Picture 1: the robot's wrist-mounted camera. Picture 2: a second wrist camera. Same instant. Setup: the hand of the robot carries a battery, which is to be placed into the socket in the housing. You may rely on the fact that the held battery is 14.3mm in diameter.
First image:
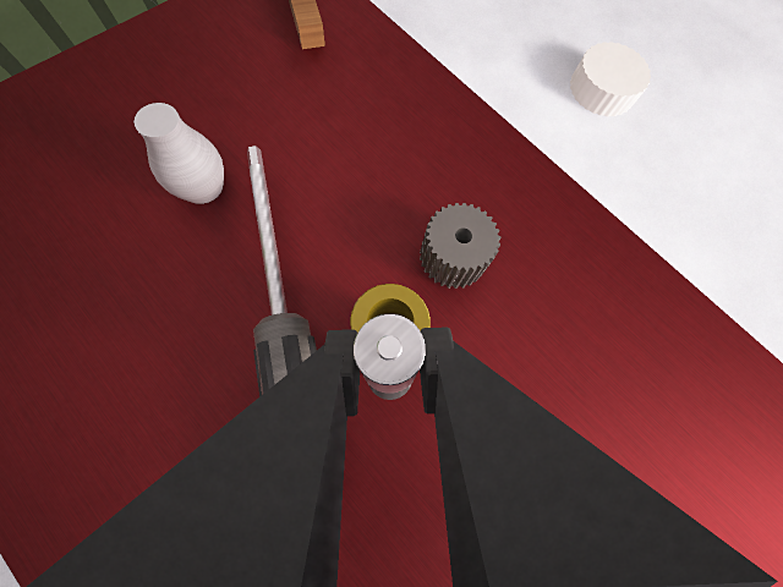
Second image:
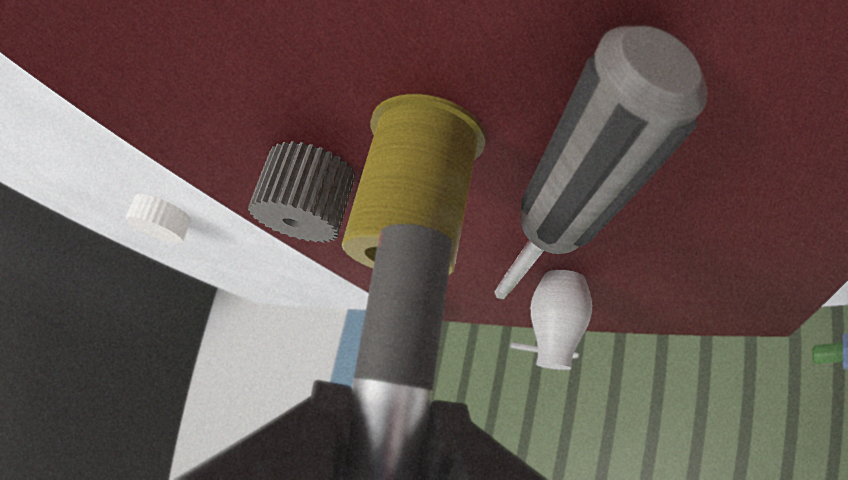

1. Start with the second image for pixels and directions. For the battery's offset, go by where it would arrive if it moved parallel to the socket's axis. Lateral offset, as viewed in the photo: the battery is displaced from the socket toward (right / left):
Right
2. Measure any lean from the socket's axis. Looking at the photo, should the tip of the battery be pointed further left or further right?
It should be pointed further right.
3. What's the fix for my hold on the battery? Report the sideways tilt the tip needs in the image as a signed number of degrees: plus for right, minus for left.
3°
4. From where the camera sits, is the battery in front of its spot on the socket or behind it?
in front
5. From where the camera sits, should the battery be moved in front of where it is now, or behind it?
behind
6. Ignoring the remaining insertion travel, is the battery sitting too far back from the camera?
No.
